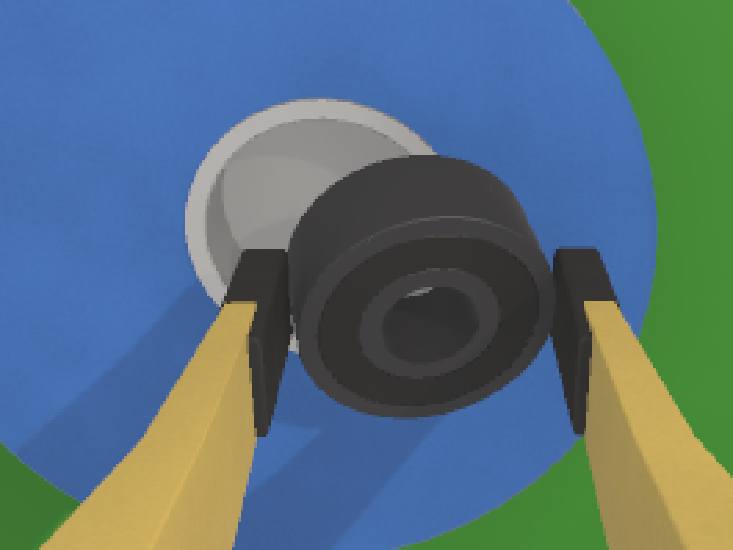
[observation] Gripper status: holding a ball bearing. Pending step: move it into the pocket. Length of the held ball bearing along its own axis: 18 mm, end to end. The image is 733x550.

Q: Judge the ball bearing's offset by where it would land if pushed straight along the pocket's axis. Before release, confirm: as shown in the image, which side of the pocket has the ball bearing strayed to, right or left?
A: Right
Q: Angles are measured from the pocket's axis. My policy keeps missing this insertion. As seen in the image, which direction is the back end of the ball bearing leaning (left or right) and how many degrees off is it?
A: Right, 13 degrees
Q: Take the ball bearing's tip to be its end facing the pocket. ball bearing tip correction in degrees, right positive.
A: 13
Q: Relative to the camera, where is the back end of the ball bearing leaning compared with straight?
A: Away from the camera
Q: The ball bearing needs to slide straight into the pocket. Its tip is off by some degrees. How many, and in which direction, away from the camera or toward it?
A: 12 degrees, toward the camera.
